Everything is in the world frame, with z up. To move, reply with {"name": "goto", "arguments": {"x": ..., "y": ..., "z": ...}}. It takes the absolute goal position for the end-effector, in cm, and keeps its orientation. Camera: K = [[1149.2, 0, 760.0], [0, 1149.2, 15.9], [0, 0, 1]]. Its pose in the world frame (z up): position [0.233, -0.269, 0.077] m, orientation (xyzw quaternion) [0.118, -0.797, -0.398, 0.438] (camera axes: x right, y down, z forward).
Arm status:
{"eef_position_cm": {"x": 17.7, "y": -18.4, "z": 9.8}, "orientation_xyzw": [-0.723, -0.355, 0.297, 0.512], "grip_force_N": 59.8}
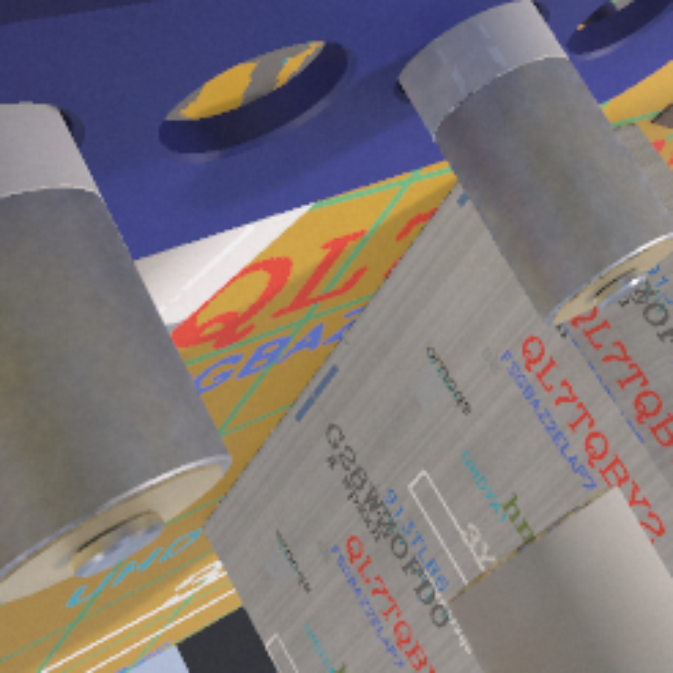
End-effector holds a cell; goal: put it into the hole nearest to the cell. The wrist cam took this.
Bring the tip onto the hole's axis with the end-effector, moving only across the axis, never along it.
{"name": "goto", "arguments": {"x": 18.1, "y": -18.7, "z": 9.8}}
